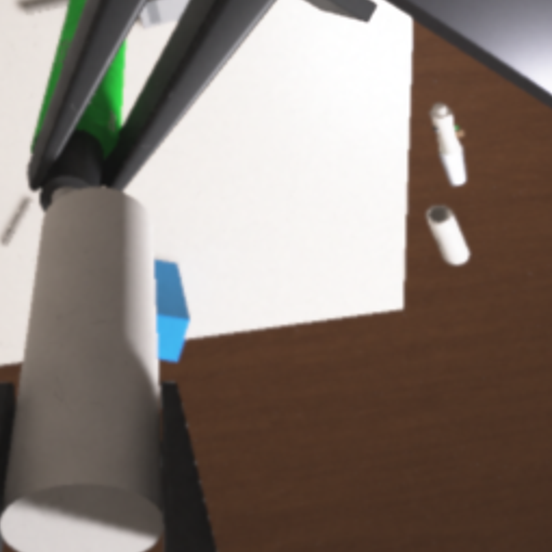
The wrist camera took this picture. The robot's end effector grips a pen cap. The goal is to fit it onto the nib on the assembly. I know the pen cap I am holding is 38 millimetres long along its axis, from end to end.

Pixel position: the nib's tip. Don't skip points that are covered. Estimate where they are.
(61, 237)
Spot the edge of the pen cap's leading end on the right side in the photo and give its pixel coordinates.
(151, 229)
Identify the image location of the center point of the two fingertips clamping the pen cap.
(88, 410)
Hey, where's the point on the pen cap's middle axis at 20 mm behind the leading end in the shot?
(90, 353)
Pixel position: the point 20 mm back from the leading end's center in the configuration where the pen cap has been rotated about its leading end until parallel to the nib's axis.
(86, 339)
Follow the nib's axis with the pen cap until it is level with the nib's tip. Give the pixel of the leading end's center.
(104, 144)
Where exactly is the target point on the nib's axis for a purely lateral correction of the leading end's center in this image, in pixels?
(46, 330)
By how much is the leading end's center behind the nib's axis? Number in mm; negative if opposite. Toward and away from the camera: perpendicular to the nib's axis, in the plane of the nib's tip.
-23.9
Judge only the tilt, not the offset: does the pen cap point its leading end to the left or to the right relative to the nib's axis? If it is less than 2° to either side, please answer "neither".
Left
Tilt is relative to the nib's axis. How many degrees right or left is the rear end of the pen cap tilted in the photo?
3° right.
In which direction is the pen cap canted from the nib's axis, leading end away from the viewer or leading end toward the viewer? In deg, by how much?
Toward, 8°
